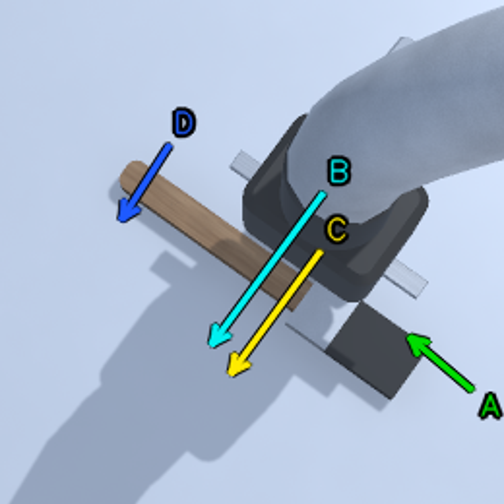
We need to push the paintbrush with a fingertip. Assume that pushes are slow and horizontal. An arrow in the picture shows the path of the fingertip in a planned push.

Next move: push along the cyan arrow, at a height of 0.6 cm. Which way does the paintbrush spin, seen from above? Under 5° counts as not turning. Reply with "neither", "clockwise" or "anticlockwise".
anticlockwise
